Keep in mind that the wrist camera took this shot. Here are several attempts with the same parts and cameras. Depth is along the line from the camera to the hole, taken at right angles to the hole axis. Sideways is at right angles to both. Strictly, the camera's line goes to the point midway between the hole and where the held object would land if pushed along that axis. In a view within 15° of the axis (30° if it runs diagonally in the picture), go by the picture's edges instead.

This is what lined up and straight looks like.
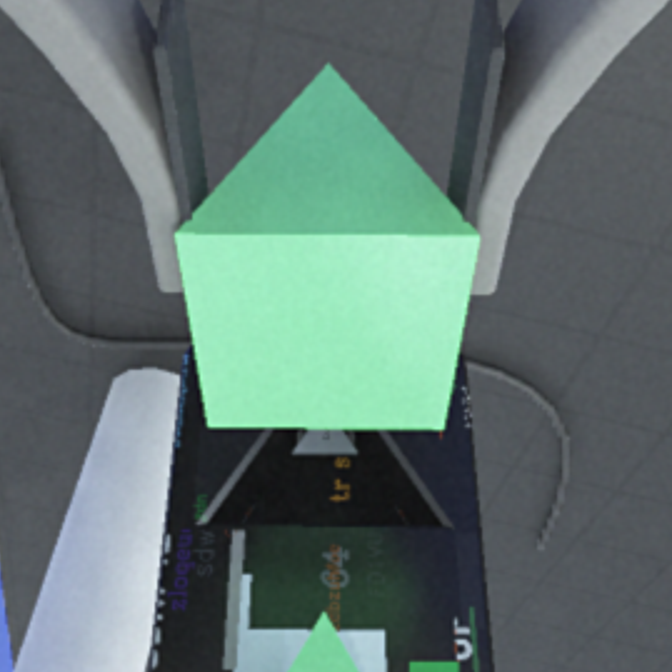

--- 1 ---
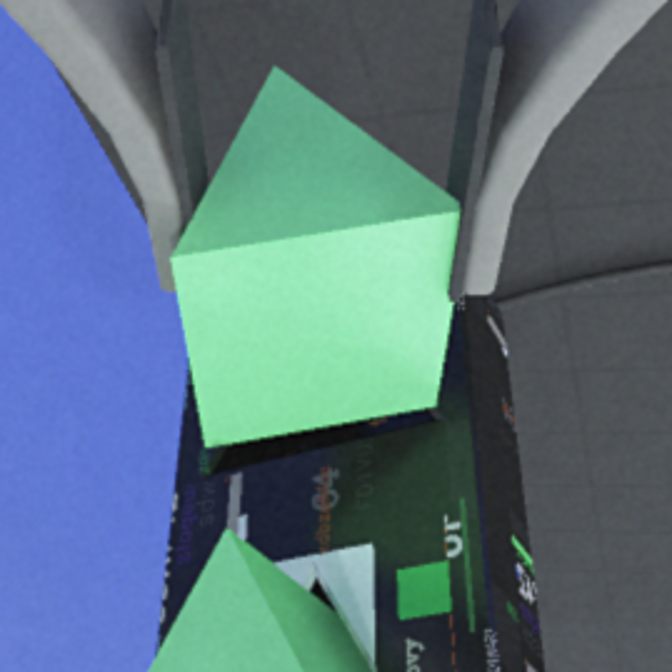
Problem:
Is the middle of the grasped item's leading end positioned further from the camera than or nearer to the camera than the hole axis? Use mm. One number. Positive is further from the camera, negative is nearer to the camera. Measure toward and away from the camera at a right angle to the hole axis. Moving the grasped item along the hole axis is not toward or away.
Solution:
-7
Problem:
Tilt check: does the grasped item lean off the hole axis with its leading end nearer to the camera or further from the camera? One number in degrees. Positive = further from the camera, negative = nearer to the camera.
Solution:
16
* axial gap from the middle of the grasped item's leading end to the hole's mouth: 11 mm

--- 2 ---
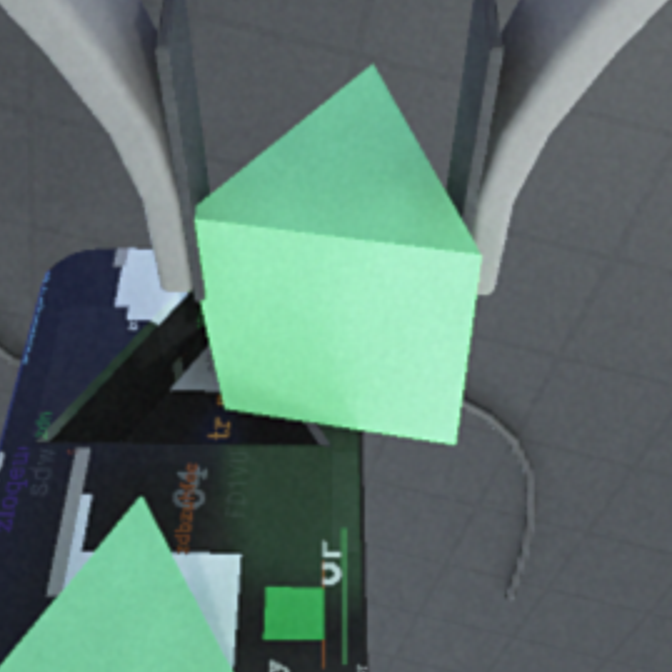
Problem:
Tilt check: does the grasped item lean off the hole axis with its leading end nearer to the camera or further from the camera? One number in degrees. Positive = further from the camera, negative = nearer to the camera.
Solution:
5
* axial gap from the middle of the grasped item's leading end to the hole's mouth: 2 mm

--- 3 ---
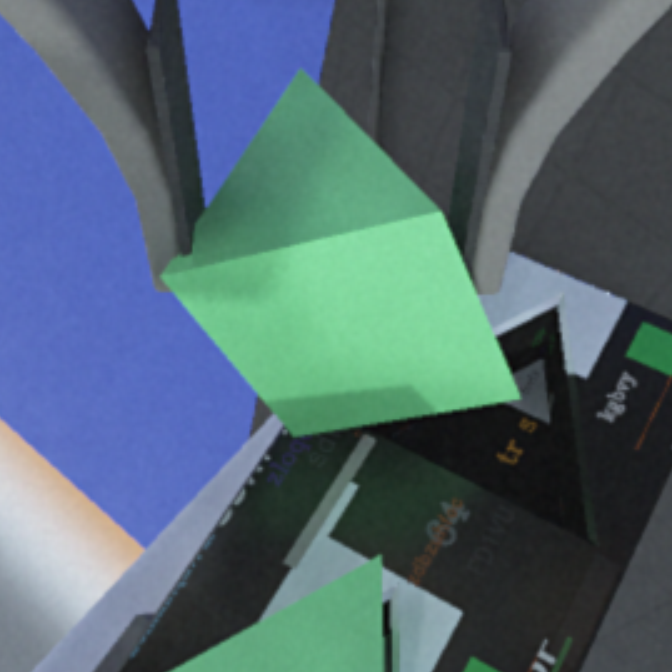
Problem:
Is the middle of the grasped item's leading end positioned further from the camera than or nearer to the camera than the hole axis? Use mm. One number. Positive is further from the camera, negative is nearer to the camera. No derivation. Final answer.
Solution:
3
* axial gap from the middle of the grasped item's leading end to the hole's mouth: 6 mm

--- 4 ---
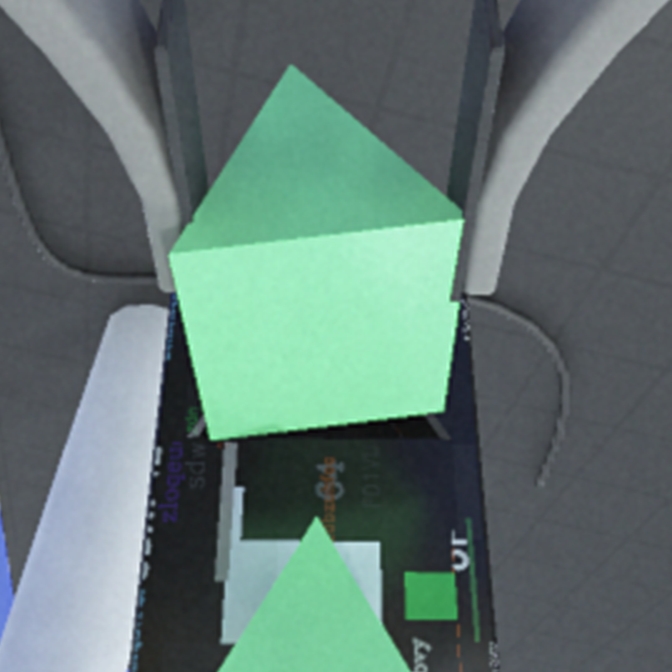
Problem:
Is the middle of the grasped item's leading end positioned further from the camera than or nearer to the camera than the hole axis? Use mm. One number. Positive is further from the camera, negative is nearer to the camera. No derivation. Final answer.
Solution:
-9
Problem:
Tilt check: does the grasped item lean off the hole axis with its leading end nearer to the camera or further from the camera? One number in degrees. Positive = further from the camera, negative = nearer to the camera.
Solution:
-2
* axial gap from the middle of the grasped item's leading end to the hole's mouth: 16 mm

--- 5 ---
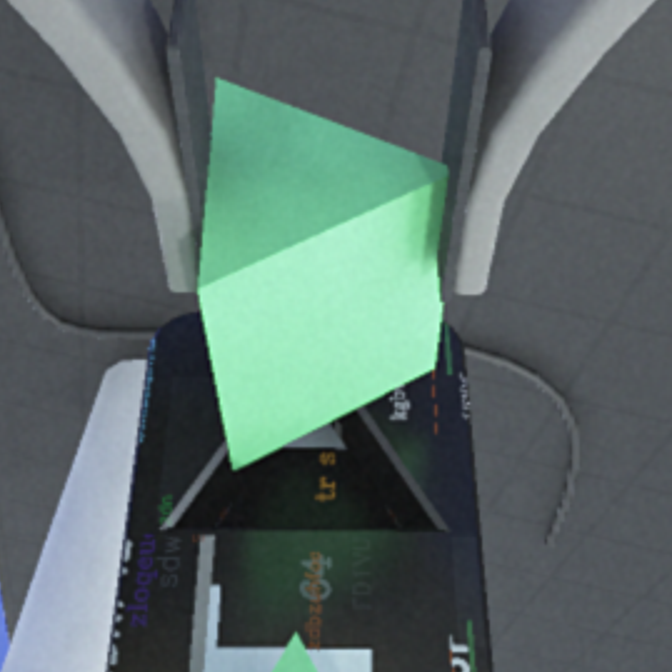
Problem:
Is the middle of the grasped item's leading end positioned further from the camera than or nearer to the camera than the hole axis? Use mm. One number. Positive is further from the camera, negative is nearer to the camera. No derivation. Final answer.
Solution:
9
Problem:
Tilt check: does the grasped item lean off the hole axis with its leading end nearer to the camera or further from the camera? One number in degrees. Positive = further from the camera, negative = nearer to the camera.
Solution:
0
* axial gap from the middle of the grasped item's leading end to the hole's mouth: 11 mm
